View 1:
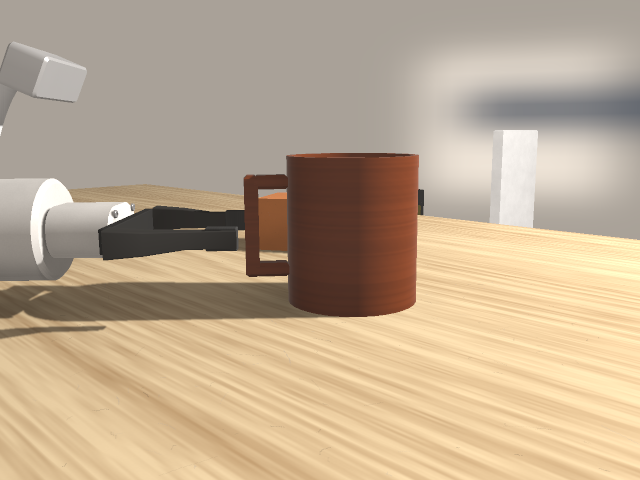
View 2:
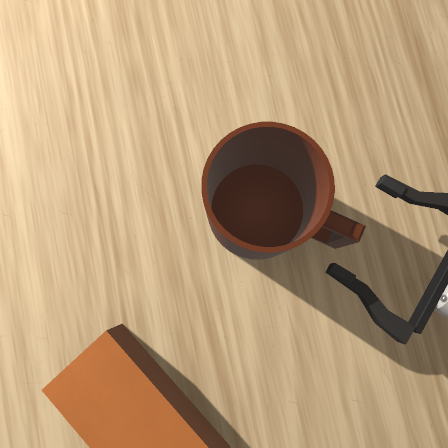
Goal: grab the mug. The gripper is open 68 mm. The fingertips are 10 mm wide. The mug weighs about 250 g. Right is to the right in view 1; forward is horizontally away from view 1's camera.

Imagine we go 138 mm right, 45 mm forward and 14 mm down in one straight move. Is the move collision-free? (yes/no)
no
